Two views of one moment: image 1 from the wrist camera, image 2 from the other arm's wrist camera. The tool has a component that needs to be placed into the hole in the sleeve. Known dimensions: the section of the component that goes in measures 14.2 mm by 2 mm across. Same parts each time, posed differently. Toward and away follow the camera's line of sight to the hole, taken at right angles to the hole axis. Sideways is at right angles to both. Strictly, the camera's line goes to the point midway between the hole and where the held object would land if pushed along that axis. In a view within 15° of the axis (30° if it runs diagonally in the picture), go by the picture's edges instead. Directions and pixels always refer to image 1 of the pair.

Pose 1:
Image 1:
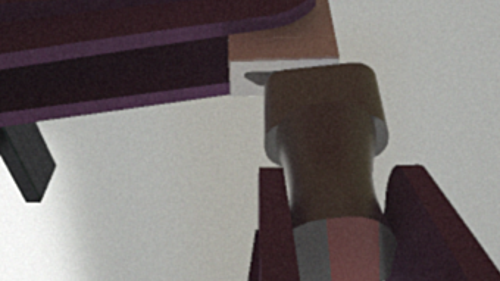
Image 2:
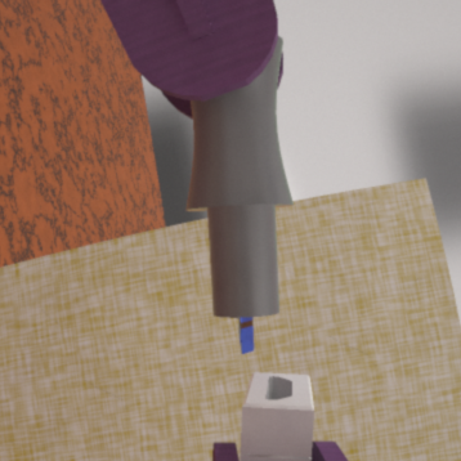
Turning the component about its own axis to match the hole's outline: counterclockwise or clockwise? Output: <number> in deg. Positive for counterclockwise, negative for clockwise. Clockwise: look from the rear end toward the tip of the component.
-6

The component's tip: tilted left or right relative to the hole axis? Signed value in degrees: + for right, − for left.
1

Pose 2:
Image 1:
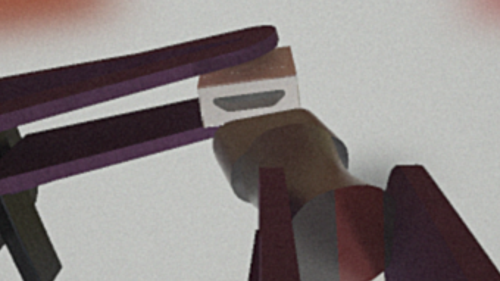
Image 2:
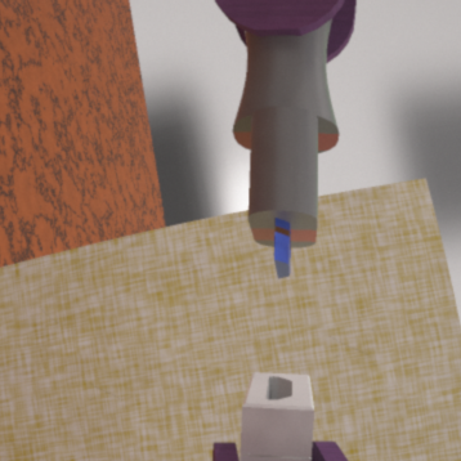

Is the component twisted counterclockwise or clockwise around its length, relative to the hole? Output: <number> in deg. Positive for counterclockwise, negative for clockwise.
-2

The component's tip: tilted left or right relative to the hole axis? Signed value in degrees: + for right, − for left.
-14

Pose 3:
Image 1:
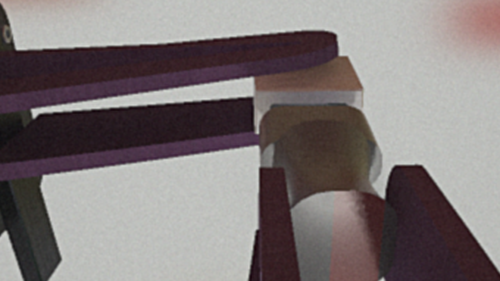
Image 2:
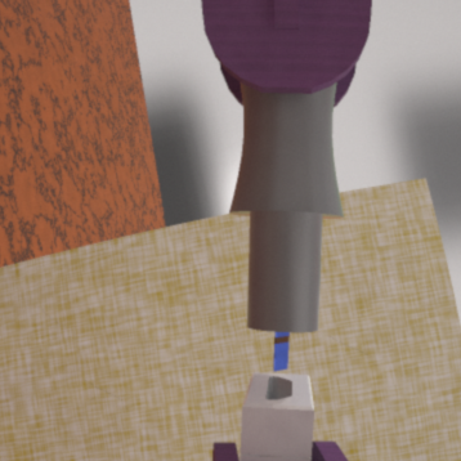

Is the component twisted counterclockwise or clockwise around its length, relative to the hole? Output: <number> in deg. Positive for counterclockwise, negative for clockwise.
0

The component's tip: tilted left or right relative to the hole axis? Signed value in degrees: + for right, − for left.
0

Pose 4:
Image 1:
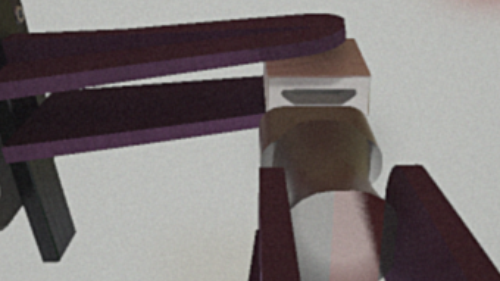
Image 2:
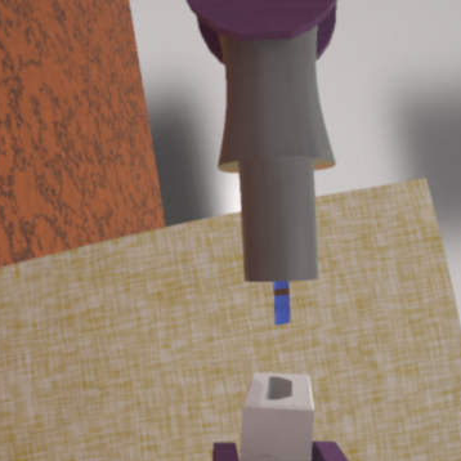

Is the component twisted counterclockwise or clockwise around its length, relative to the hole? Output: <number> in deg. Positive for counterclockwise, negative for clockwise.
0

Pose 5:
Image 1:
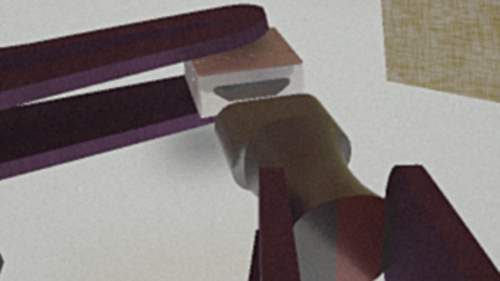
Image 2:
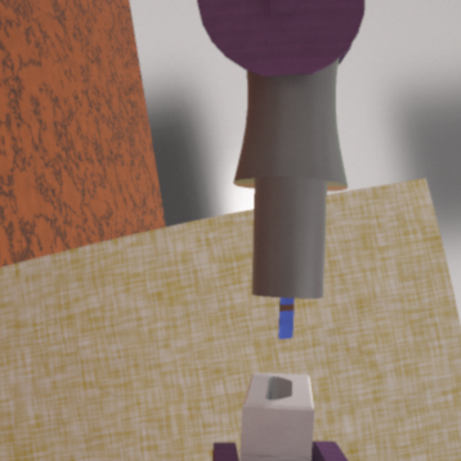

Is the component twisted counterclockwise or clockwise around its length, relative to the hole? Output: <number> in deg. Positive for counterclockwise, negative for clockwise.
0

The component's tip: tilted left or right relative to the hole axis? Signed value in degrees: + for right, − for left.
0
